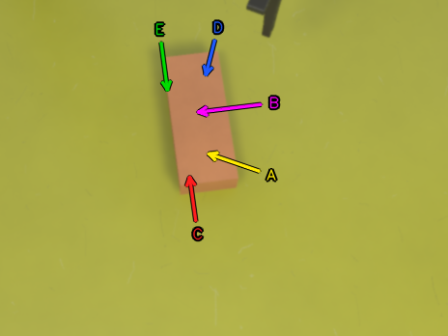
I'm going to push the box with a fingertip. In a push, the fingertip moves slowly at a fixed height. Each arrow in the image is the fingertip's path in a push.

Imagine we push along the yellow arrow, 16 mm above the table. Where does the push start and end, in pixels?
From (258, 170) to (208, 153)

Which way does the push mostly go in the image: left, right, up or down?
left

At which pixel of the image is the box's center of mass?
(199, 121)

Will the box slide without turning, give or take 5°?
No
